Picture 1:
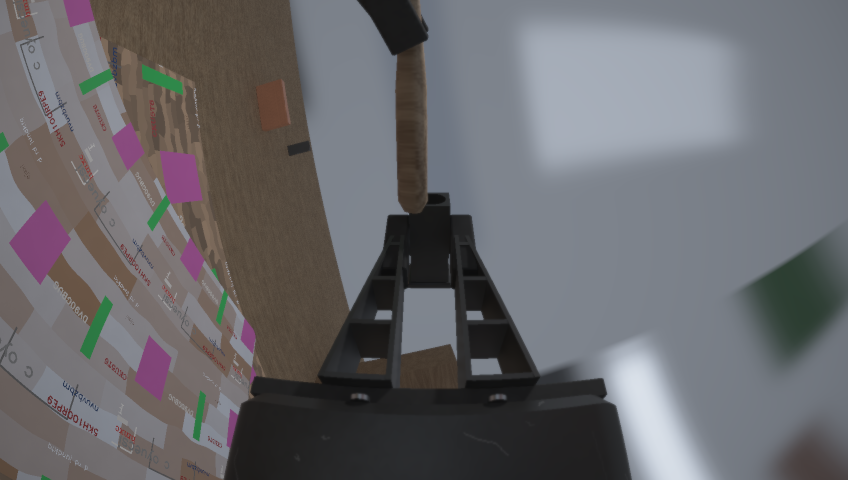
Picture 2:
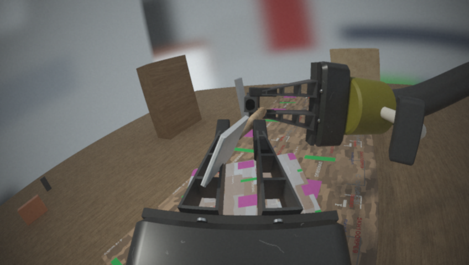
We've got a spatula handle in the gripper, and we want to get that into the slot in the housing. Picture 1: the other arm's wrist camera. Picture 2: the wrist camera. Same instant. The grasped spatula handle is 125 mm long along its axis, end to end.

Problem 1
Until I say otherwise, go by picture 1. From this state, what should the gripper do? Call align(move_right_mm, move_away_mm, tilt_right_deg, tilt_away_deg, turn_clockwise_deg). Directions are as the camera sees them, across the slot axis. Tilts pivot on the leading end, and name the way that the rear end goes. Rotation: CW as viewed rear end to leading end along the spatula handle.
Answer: align(6.3, 13.1, 0, -8, -23)
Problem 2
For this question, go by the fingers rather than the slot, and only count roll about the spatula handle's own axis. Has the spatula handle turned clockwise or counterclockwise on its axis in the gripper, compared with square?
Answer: clockwise
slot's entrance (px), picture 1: [429, 198]
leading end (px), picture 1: [412, 210]
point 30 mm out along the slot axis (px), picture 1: [429, 123]
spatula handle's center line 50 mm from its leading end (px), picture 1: [410, 68]
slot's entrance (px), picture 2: [250, 104]
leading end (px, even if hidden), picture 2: [262, 111]
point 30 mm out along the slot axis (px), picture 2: [247, 110]
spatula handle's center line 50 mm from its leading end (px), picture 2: [251, 123]
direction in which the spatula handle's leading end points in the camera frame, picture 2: [0.32, -0.29, 0.90]
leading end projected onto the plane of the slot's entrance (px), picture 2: [262, 111]
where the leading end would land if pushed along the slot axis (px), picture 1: [412, 214]
